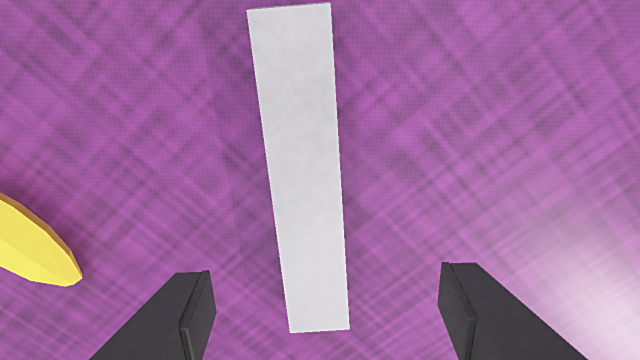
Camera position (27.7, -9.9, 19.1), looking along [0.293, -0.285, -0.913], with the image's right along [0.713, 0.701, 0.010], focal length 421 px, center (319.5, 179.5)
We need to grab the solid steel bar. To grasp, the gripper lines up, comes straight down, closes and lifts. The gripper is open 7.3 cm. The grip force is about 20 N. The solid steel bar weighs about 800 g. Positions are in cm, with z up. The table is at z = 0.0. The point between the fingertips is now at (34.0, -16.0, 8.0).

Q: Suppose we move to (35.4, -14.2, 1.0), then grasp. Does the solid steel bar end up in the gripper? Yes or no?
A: No

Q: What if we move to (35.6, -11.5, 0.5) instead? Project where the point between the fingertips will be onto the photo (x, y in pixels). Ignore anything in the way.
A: (413, 147)

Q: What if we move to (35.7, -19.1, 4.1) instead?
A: (301, 293)

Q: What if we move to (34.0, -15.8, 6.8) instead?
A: (329, 260)
